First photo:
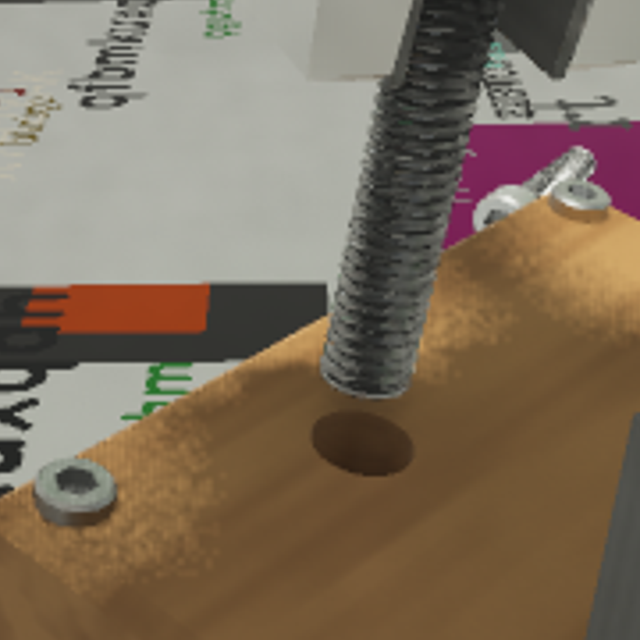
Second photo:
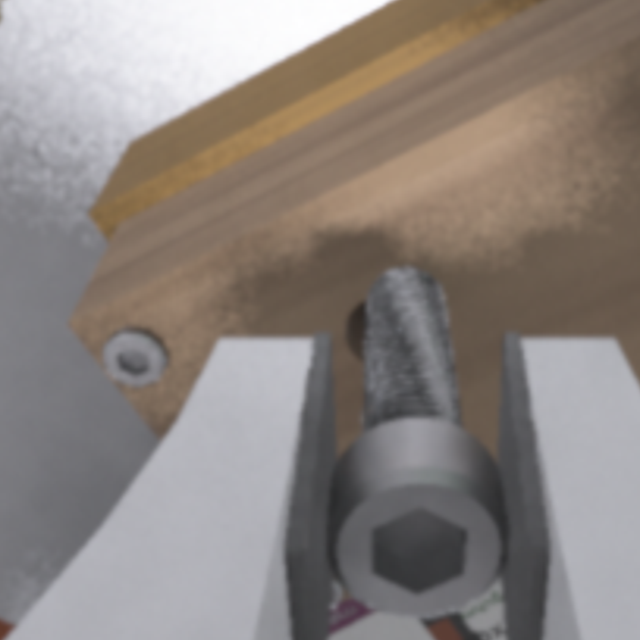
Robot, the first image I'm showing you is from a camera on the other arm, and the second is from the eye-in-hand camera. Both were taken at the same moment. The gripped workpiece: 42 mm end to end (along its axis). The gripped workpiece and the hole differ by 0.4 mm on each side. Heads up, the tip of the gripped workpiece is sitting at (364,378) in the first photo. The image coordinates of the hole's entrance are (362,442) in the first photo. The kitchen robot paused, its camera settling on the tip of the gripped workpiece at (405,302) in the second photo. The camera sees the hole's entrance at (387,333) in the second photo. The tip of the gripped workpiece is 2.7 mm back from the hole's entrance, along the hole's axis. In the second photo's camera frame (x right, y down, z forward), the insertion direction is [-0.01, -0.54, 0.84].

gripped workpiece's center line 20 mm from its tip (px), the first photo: (413,158)
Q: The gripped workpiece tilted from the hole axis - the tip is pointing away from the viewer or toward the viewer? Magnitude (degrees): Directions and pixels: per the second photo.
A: 5° away
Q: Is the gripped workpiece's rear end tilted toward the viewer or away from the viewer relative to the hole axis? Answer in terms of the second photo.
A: toward
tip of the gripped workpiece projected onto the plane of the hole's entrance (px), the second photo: (406,289)
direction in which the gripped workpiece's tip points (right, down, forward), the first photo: [-0.11, 0.81, 0.58]
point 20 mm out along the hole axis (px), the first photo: (417,235)
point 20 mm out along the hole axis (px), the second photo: (384,444)
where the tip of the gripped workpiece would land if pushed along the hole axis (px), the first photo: (357,404)
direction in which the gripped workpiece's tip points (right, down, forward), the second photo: [-0.03, -0.47, 0.88]
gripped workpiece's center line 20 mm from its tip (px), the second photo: (410,396)
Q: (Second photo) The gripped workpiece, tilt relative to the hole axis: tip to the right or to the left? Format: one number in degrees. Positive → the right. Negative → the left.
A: -1
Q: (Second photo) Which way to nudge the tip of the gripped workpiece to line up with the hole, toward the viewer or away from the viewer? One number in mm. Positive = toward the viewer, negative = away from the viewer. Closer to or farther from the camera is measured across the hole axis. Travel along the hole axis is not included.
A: -5.1
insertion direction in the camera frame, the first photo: [-0.11, 0.76, 0.64]
